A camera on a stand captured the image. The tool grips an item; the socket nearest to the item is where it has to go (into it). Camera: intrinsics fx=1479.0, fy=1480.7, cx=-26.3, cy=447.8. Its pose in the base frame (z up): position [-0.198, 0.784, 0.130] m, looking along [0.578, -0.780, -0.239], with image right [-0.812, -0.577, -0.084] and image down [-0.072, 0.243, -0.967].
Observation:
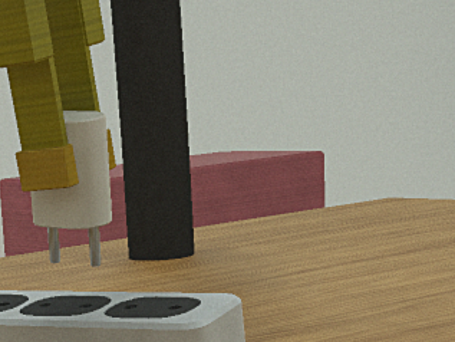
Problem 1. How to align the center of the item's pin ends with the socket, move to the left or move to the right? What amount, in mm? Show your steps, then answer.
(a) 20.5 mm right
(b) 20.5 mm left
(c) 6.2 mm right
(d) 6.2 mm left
Leading end at (75, 263), socket at (65, 305)
Gap along the axis ≈ 14.1 mm
Pushed straight in, it lands at (80, 297)
Its miss has a component of 15.6 px to the right
Scale that way ≈ 2.5 px/mm
Offset = 15.6 / 2.5 = 6.2 mm
So: d
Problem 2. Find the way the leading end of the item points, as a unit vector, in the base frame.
[0.07, -0.12, -0.99]
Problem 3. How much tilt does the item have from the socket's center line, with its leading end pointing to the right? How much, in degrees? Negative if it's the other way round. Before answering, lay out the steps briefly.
Leading end at (75, 263)
50 mm back along its center line: (66, 139)
If it were straight, that would be at (59, 139)
The difference has a component of 7.5 px to the right
At about 2.58 px/mm, that's 7.5 / 2.58 = 2.9 mm
Its rear end leans asin(2.9 / 50) = 3° that way, so its leading end points to the left
So: -3
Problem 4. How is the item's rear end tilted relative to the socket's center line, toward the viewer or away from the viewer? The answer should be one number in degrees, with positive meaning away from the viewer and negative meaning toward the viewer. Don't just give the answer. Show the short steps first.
If it were straight, the item would be seen about 77° from end-on
It's seen about 75° from end-on
Its rear end leans 77 - 75 = 2° toward the viewer, so its leading end points away from the viewer
So: -2
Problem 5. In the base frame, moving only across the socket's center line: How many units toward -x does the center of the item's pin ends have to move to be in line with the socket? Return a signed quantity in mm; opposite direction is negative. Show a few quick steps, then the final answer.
Move to the right ≈ -6.3 mm, along [-0.84, -0.54, 0.06]
Move away from the viewer ≈ -9.1 mm, along [0.54, -0.83, 0.10]
x: -6.3 × -0.84 + -9.1 × 0.54 = 0.4 mm
So: -0.4
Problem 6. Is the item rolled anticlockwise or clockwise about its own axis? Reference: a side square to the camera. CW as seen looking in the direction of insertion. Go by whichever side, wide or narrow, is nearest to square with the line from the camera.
clockwise
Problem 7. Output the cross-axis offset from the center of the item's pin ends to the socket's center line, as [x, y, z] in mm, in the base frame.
[0.3, 11.0, -1.3]
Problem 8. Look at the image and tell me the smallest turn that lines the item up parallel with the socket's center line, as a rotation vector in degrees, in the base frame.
[0, 4, 0]
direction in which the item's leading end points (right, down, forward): [0.09, 0.92, 0.37]
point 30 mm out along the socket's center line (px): (55, 231)
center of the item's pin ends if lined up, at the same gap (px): (60, 271)
